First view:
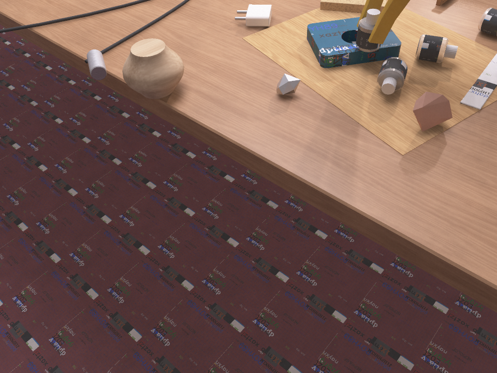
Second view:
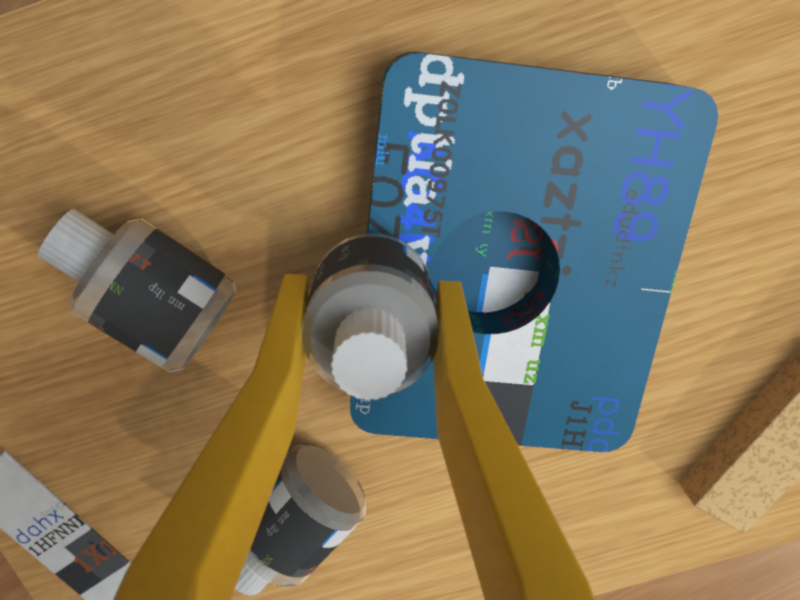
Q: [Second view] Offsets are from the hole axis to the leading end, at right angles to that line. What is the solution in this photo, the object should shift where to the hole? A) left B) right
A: B

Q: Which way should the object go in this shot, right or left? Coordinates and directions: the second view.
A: It should go right.
